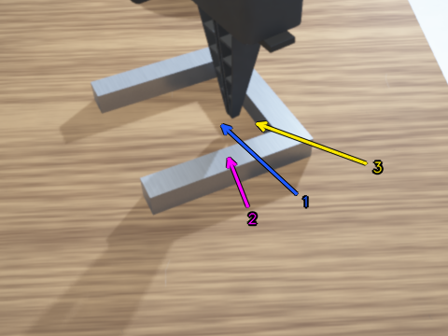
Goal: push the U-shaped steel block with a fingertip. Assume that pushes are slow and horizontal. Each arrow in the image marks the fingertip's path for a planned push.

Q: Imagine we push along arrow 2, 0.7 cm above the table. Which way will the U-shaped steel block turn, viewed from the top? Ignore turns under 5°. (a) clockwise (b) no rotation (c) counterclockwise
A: b
